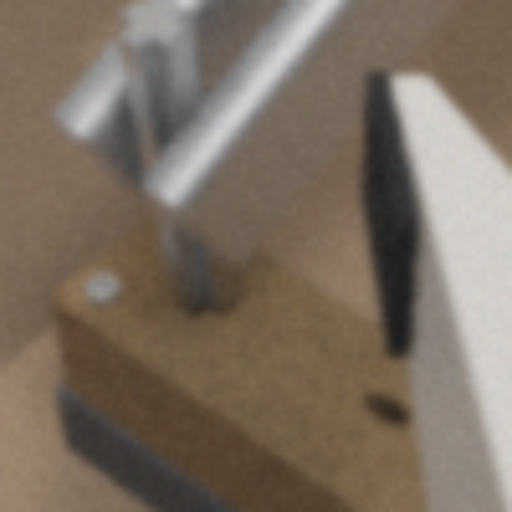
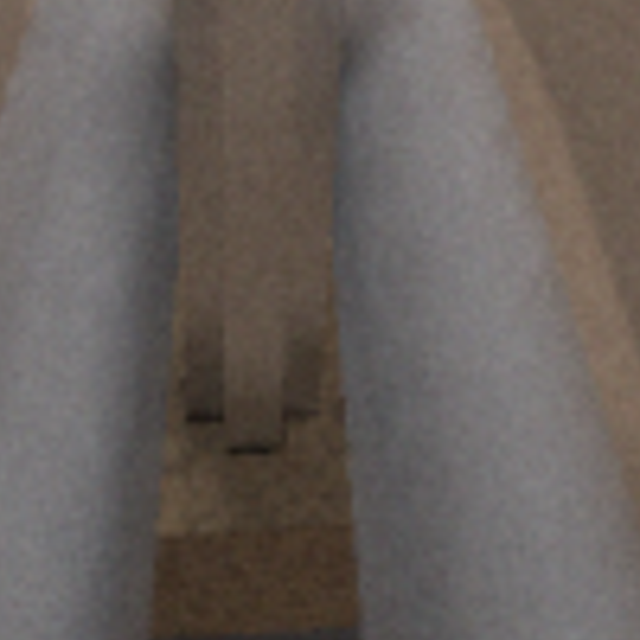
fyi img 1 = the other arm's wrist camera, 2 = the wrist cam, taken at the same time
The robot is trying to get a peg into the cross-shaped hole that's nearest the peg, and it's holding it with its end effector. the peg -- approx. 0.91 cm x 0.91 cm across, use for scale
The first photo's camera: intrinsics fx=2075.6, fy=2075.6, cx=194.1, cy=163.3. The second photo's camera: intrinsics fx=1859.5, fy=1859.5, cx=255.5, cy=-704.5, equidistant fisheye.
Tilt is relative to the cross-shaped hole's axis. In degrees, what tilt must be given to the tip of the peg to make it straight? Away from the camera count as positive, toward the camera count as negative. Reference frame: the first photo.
-2°
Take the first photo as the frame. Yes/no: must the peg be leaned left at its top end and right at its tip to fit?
no
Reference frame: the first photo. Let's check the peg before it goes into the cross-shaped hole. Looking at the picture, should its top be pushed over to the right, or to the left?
Right
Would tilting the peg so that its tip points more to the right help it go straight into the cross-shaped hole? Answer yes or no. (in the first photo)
no
